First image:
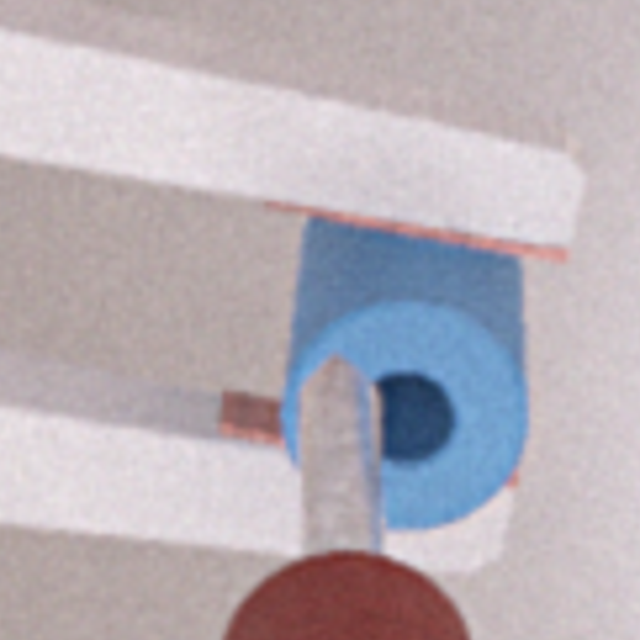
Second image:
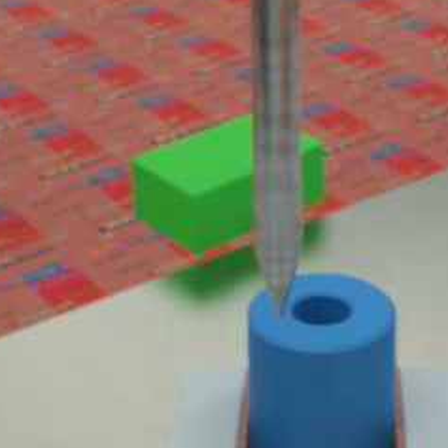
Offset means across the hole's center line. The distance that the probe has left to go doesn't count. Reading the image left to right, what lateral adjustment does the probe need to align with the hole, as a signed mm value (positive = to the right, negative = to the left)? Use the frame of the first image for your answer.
+4 mm
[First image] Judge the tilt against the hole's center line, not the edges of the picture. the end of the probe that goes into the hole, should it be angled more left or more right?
right
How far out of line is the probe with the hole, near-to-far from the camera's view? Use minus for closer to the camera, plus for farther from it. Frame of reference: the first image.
-5 mm
